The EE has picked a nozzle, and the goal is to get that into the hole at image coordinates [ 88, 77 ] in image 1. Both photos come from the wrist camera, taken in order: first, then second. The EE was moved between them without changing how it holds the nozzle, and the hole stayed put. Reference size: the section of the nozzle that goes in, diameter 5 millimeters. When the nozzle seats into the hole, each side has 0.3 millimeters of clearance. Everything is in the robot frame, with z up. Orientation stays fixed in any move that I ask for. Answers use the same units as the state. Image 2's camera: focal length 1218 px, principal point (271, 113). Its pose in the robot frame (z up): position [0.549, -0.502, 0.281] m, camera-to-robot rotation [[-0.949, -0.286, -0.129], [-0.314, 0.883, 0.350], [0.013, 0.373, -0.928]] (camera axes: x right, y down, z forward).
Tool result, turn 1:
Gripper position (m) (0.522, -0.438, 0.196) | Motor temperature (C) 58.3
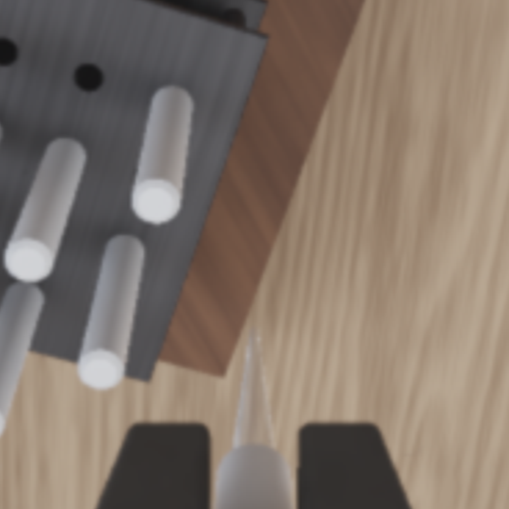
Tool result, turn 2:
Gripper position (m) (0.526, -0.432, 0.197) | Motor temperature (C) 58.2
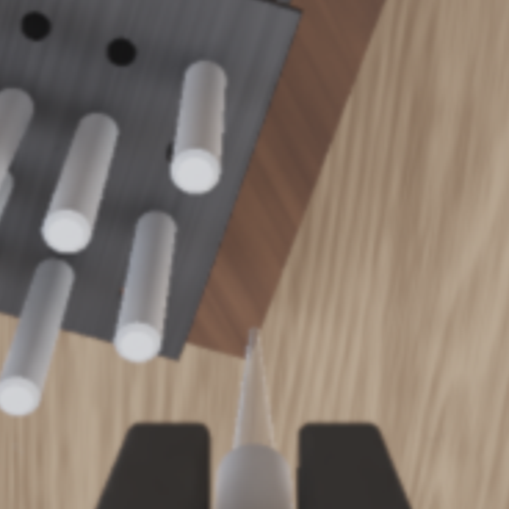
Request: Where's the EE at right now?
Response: (0.526, -0.432, 0.197)

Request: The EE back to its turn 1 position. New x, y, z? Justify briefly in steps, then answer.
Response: Now at (0.526, -0.432, 0.197)
Move by (-0.004, -0.006, -0.001)
x: 0.526 - 0.004 = 0.522
y: -0.432 - 0.006 = -0.438
z: 0.197 - 0.001 = 0.196
Answer: (0.522, -0.438, 0.196)
